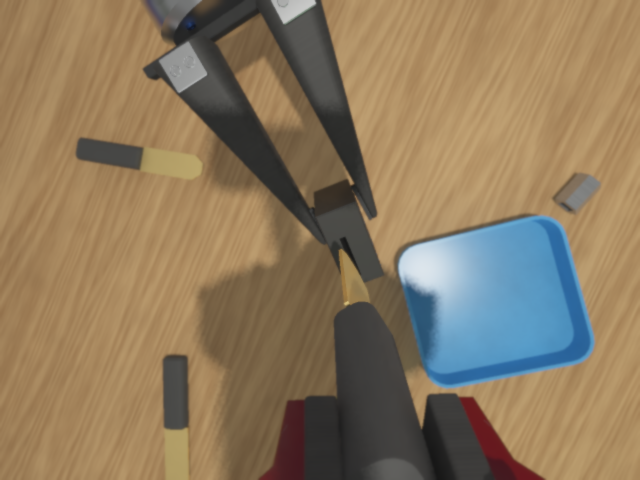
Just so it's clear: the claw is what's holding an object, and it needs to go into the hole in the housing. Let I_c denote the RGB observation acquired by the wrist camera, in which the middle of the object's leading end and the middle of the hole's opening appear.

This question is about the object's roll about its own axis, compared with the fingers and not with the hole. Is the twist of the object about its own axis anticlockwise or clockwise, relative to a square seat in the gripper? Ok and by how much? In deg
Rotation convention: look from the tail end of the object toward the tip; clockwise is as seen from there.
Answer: 32° anticlockwise

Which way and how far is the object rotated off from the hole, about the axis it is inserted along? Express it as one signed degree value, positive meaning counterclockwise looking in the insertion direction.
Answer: +9°

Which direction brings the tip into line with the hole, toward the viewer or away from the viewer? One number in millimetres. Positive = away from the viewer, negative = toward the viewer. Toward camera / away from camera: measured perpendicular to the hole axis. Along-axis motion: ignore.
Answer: 8.4

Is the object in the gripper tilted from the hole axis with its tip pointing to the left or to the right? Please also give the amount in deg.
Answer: 1° right

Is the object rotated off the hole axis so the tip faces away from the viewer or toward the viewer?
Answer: Away

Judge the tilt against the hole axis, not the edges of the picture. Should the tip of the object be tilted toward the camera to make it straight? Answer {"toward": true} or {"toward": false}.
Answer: {"toward": true}

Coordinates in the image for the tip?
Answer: [351, 263]

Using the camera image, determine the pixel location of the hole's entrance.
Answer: [350, 257]

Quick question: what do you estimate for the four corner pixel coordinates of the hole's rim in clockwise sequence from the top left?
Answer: [339, 238], [345, 236], [361, 275], [355, 277]

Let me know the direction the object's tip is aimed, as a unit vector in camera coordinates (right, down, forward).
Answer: [0.01, -0.30, 0.95]

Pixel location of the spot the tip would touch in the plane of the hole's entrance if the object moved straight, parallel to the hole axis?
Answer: [347, 242]

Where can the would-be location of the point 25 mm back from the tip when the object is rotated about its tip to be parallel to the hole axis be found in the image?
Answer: [358, 293]
